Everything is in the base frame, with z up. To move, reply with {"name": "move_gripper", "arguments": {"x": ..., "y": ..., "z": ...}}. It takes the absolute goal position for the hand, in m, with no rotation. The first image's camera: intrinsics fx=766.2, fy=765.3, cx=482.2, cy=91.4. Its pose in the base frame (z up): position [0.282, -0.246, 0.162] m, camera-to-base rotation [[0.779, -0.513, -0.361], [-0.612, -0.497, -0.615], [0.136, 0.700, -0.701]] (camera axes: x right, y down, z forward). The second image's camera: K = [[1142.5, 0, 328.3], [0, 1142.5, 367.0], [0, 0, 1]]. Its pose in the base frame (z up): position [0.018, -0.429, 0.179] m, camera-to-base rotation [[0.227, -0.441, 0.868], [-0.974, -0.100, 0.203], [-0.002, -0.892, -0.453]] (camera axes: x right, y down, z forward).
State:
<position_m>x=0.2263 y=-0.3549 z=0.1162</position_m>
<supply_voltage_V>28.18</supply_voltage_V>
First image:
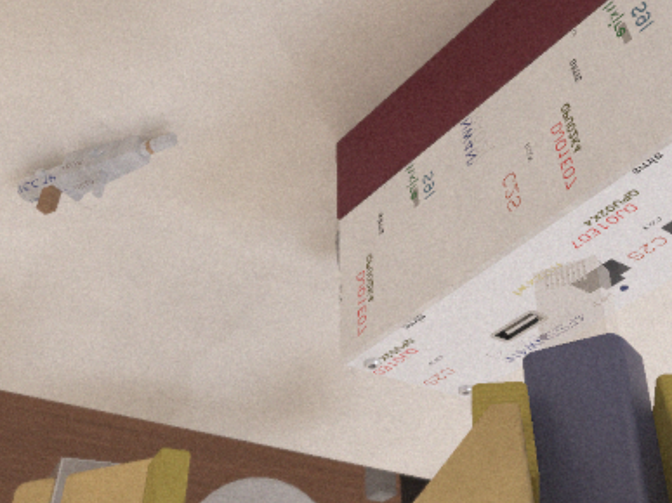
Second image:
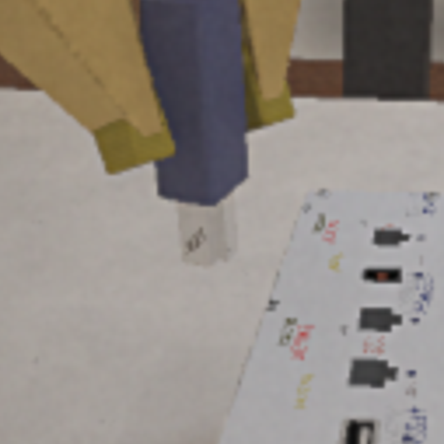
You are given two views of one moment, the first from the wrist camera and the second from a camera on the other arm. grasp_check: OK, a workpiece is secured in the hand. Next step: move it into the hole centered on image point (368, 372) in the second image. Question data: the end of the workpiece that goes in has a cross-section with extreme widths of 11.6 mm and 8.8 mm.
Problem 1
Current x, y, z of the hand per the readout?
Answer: x=0.2263 y=-0.3549 z=0.1162

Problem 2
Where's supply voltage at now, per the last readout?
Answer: 28.18 V
